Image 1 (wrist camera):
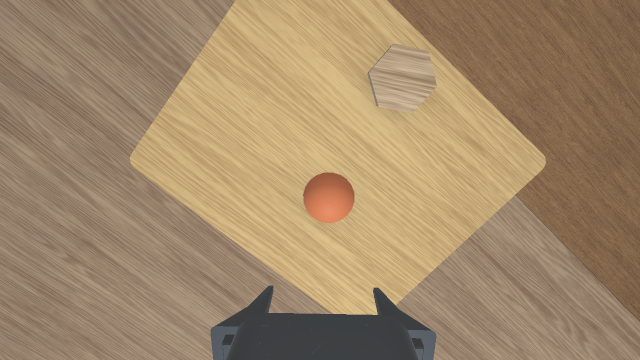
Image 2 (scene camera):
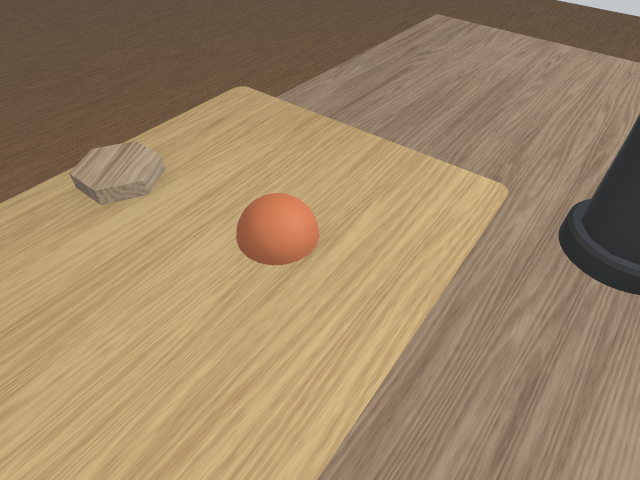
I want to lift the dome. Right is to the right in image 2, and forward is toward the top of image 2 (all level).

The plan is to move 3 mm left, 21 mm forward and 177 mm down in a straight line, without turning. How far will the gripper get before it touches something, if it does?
All the way
